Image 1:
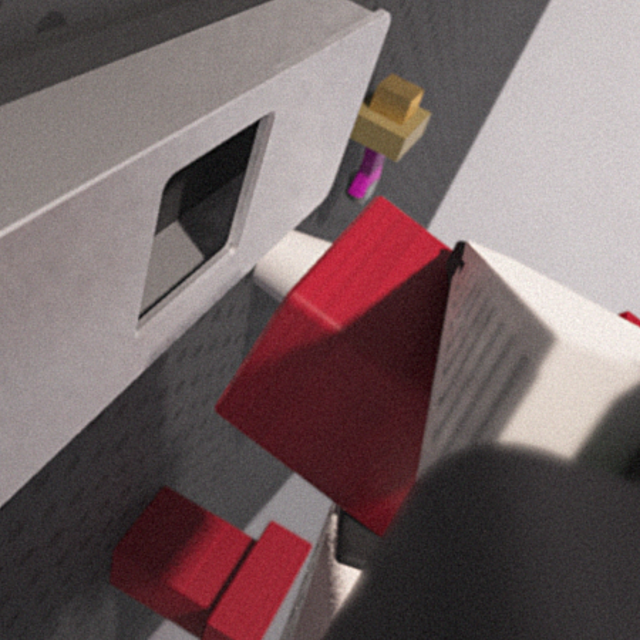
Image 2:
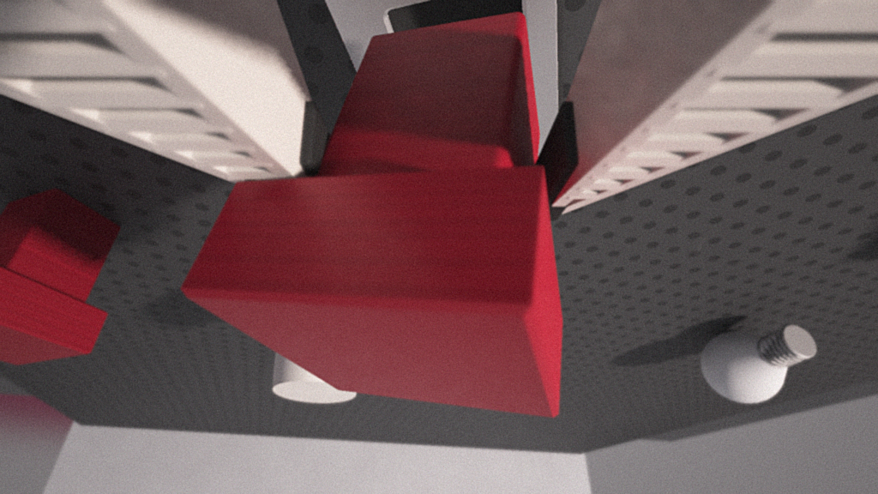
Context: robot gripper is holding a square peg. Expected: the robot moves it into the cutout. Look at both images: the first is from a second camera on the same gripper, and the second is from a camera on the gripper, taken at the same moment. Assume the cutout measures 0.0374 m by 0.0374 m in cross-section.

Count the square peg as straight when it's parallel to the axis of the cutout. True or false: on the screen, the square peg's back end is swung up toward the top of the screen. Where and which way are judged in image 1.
False
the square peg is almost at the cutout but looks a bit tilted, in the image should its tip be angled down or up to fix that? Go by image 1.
its tip should be angled down.
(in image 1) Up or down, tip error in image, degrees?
Up 8°
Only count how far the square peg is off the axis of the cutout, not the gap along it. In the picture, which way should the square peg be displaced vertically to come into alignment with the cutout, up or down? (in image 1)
Up
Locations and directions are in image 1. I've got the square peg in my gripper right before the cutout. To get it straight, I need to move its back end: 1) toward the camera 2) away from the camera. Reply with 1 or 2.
1
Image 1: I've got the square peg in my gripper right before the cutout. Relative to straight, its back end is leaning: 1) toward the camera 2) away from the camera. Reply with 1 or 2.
2
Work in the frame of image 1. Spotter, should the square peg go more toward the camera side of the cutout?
No
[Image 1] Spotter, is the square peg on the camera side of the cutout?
Yes
